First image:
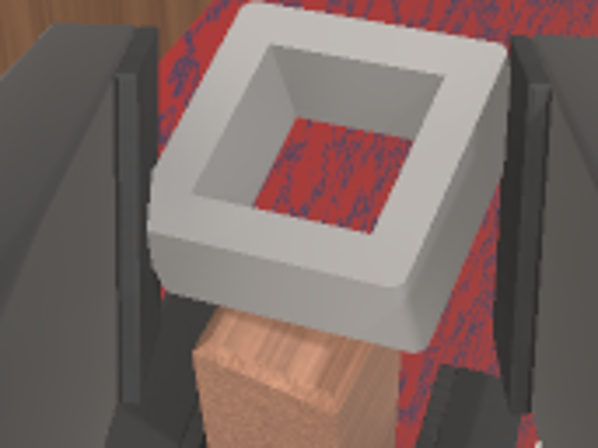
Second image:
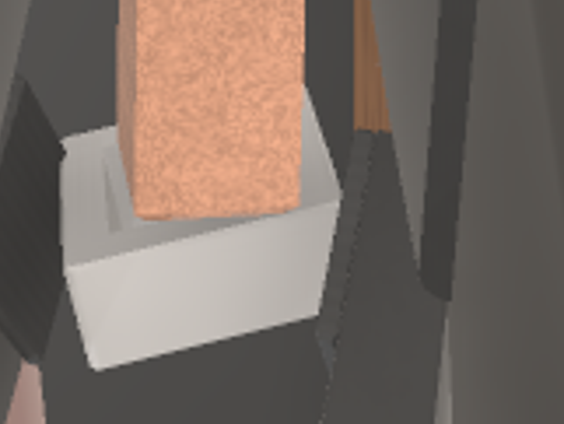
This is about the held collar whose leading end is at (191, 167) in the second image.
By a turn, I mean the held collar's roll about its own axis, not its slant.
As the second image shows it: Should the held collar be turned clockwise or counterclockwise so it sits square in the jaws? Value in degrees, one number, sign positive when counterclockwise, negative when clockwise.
-22
